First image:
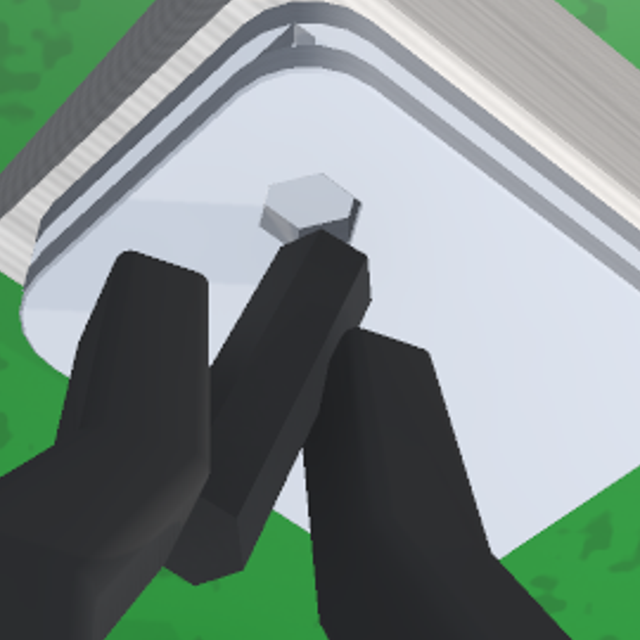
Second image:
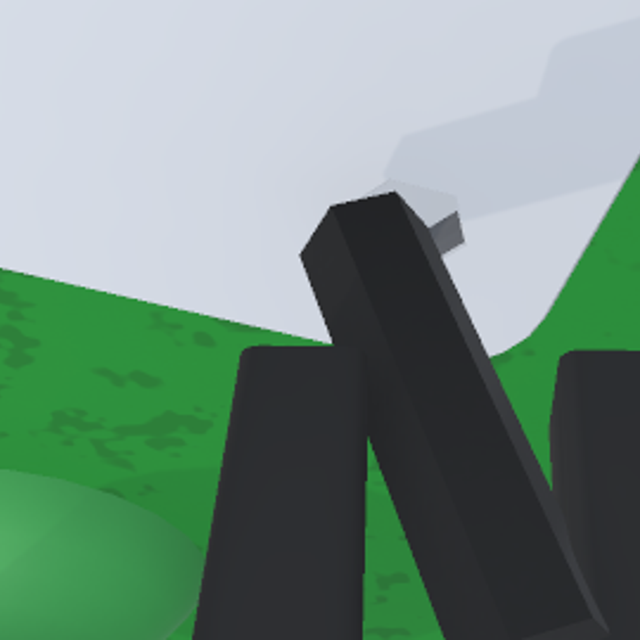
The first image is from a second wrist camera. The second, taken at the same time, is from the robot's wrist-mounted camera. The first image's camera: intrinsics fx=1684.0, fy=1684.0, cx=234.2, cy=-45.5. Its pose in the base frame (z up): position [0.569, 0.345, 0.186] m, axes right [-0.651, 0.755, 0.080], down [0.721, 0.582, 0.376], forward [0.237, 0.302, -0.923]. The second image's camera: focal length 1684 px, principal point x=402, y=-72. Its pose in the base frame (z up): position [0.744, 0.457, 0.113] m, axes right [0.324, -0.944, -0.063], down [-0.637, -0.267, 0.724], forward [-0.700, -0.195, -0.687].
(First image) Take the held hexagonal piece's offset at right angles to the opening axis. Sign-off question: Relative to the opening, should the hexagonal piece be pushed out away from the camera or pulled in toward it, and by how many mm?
In toward the camera, 4.1 mm
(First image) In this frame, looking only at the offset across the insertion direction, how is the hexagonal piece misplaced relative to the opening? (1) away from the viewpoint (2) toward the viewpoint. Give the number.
1
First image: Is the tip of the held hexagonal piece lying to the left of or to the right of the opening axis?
right
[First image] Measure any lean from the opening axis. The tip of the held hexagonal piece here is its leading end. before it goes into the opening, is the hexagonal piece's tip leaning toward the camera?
no
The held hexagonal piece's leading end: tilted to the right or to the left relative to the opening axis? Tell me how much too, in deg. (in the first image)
right, 17°
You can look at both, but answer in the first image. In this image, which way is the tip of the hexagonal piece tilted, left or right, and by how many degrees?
Right, 17 degrees
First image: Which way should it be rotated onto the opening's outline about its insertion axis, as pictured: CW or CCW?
CW
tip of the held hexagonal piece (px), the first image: x=325, y=273
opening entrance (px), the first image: x=309, y=215
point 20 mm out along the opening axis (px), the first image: x=306, y=349
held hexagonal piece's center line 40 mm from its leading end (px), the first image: x=188, y=532
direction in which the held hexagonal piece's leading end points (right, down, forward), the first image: [0.34, -0.39, 0.86]
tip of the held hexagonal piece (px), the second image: x=363, y=240
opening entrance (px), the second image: x=403, y=228
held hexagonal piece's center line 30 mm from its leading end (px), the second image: x=491, y=540
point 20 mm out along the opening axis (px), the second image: x=403, y=419
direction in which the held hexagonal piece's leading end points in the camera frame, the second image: [-0.31, -0.54, 0.78]
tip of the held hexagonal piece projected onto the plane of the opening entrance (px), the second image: x=364, y=202
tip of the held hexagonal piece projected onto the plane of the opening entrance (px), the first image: x=326, y=246
